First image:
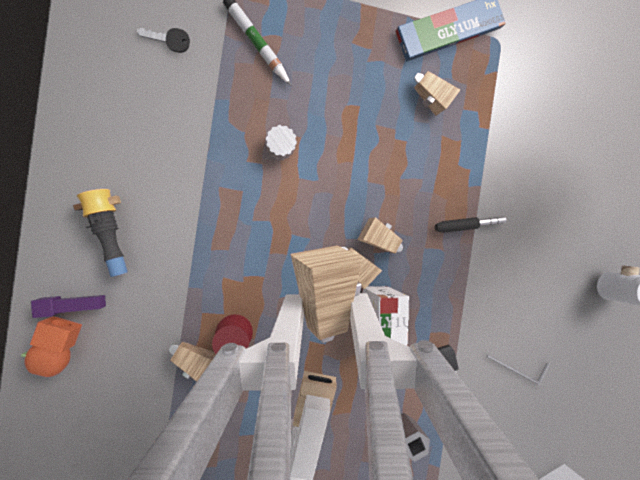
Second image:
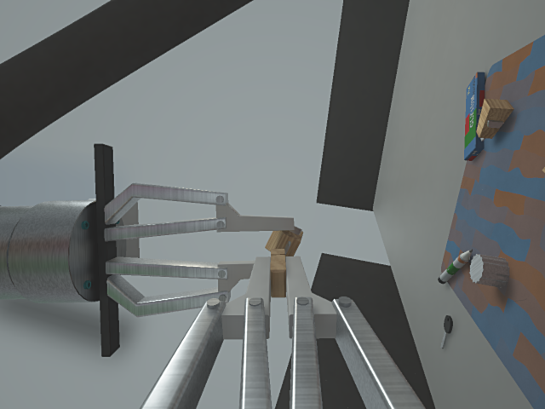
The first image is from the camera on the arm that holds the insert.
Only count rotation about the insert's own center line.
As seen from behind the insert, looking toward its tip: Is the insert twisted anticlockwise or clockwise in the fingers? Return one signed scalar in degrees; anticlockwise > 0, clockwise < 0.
28
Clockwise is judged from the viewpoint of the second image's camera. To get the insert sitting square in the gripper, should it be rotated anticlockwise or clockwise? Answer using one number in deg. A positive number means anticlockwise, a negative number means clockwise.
28
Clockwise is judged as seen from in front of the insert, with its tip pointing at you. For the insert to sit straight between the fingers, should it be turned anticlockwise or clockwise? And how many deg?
28 degrees anticlockwise
